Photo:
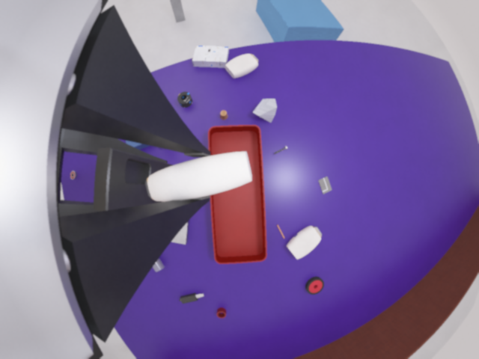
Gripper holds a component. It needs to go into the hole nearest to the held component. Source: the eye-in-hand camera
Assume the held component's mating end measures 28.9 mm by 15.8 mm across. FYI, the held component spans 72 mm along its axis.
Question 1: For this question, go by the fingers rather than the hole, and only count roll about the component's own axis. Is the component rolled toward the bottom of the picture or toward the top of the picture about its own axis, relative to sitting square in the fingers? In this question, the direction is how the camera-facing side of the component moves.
Down

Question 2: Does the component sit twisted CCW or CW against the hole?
It sits twisted 13° CCW.

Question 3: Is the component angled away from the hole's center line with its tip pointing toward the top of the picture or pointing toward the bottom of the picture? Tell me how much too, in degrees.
Down, 15°

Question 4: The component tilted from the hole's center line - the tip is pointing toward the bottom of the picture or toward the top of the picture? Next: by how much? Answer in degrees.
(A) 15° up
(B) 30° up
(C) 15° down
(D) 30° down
C

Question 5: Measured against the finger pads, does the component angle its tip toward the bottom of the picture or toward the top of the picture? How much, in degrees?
Down, 14°

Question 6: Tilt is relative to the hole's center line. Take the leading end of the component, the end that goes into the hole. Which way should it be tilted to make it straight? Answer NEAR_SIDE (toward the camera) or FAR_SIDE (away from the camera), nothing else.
FAR_SIDE

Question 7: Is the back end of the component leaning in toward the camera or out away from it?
away
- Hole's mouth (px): [138, 172]
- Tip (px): [154, 186]
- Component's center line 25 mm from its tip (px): [183, 179]
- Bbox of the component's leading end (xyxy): [144, 176, 162, 197]
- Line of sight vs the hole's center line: 49°
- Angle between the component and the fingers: 96°
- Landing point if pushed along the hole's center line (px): [138, 185]
